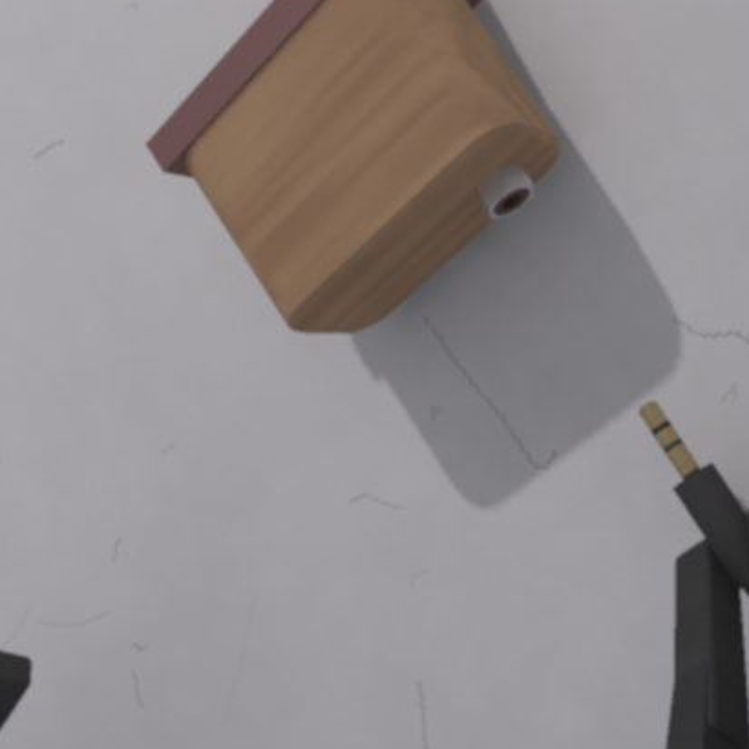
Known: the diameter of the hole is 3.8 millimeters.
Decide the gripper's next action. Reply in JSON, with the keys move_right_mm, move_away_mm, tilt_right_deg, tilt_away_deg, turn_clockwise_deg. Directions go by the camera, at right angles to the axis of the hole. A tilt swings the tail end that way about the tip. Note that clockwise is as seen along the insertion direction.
{"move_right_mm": 0.0, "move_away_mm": 0.0, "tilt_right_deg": 0, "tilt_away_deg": 0, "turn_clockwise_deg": 0}
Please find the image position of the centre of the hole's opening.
x=511, y=201
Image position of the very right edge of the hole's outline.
x=521, y=195
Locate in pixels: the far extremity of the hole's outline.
x=514, y=205
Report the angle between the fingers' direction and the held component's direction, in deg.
59
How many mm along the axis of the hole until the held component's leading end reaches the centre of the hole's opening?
41.0 mm
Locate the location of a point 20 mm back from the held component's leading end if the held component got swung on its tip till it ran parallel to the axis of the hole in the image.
x=712, y=506
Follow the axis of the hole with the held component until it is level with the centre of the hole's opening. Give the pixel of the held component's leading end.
x=511, y=201
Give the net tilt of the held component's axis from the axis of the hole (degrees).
0
